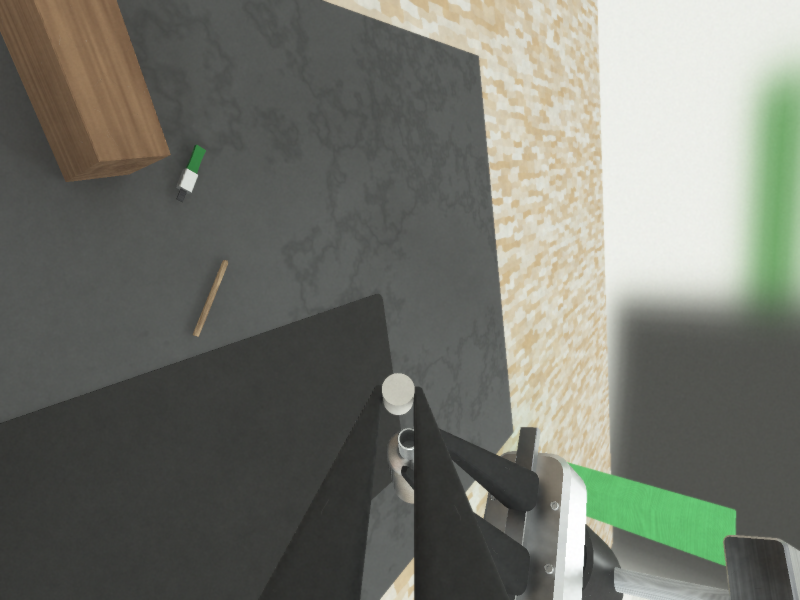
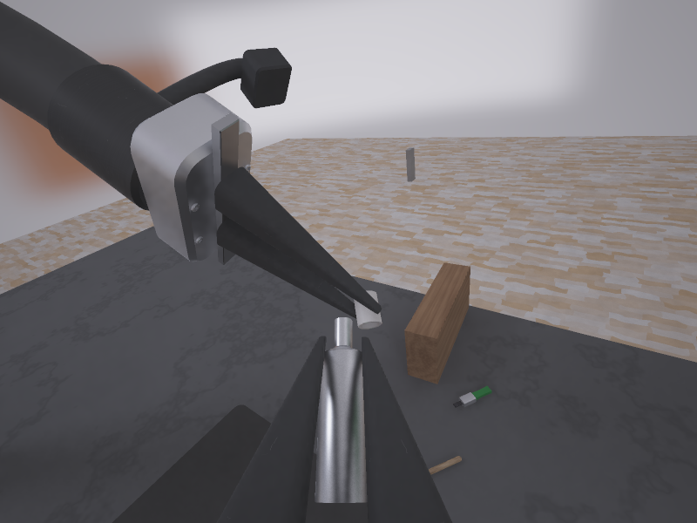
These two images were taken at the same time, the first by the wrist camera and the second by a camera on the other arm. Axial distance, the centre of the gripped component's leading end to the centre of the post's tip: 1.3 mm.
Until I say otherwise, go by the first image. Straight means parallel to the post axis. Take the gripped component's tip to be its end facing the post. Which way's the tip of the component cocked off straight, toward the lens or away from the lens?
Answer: Away
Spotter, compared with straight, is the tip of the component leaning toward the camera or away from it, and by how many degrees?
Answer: Away from the camera, 9°
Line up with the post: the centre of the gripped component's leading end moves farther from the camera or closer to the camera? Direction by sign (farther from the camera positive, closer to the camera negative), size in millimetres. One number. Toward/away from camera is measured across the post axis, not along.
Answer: -18.6
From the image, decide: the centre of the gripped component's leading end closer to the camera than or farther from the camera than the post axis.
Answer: farther
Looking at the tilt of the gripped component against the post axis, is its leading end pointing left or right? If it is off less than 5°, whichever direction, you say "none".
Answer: none
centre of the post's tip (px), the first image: [408, 438]
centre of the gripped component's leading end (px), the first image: [398, 399]
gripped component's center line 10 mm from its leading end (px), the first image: [398, 394]
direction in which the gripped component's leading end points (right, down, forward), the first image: [0.00, 0.47, 0.88]
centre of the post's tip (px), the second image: [343, 320]
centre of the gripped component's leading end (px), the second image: [370, 325]
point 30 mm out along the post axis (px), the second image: [343, 274]
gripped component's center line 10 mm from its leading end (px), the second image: [367, 309]
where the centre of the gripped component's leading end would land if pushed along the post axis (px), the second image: [370, 327]
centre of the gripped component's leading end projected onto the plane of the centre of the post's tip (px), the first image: [398, 401]
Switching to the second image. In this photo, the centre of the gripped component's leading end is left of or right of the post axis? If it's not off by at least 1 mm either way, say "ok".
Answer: right
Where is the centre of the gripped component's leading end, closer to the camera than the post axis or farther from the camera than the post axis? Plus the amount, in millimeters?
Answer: 10.7 mm farther
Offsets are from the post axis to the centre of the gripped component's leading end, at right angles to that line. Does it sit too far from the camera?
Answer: Yes.
